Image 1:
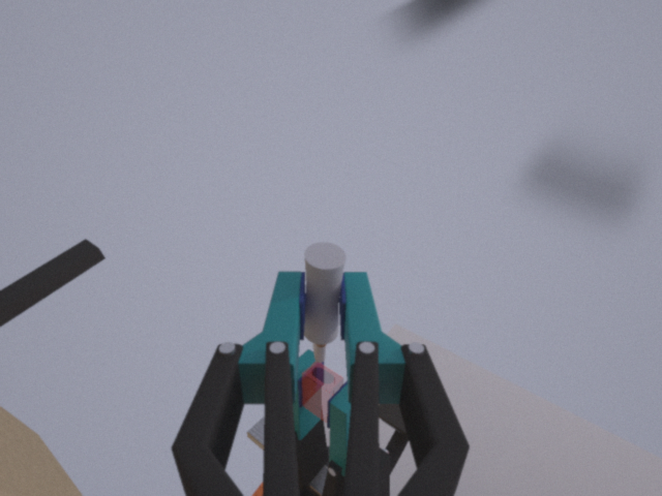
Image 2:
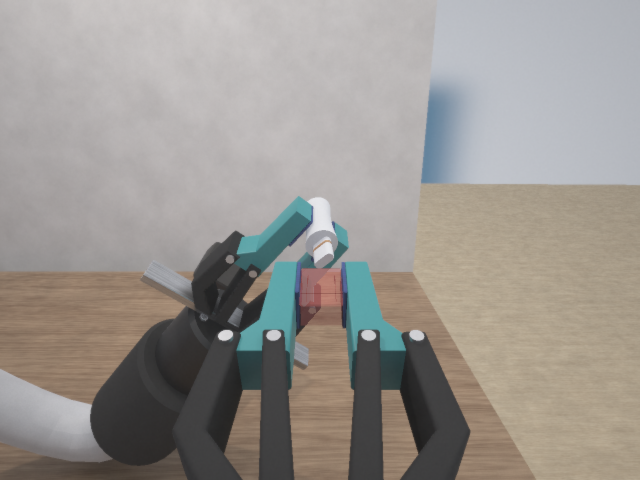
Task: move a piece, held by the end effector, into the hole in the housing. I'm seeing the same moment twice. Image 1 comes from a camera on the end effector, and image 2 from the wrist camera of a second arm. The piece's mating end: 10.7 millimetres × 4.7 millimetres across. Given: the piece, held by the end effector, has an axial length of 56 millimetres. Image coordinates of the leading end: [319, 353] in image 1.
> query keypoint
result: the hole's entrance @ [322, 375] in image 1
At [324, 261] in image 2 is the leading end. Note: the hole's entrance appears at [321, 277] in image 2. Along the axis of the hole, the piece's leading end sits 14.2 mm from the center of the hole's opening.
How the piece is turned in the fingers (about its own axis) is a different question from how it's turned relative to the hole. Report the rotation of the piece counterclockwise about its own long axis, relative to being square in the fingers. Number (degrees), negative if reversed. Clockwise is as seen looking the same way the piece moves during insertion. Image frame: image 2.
+10
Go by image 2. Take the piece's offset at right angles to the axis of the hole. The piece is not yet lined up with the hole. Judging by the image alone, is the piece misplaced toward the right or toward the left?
Toward the right
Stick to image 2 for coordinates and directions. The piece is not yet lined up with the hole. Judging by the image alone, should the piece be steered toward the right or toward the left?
Toward the left
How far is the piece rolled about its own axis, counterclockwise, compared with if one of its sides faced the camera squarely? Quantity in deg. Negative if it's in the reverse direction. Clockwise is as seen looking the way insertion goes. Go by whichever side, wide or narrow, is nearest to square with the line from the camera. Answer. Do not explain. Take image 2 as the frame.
-33
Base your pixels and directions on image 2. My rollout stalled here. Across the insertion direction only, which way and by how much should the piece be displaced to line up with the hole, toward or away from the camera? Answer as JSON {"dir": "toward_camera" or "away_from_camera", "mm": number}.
{"dir": "toward_camera", "mm": 1.0}
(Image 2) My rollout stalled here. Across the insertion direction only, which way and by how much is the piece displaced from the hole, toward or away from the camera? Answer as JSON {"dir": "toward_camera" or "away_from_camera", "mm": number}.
{"dir": "away_from_camera", "mm": 1.0}
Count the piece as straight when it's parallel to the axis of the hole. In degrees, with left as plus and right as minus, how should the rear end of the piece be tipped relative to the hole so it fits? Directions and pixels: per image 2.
-4°
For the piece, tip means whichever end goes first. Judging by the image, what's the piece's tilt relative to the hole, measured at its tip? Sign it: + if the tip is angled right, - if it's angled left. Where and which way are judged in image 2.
4°
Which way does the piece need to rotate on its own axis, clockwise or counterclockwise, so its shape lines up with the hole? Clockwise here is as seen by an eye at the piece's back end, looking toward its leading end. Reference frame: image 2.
counterclockwise
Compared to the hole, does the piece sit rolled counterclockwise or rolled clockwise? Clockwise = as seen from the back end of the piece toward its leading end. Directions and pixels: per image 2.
clockwise
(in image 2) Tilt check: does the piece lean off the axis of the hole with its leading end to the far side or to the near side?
near side
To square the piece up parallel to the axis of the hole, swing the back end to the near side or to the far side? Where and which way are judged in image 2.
near side
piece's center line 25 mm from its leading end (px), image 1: [321, 313]
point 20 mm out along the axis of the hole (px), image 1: [323, 344]
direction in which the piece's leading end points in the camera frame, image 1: [-0.06, 0.82, 0.57]
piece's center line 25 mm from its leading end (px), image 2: [320, 235]
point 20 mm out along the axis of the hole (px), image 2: [321, 252]
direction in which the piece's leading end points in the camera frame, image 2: [0.08, 0.48, -0.87]
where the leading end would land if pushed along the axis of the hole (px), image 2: [324, 279]
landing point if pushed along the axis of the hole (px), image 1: [319, 375]
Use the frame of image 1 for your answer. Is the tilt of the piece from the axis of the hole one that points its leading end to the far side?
yes
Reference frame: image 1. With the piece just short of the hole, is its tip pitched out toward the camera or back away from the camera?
Back away from the camera
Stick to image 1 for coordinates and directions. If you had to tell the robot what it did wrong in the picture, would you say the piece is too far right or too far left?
I'd say it's too far left.
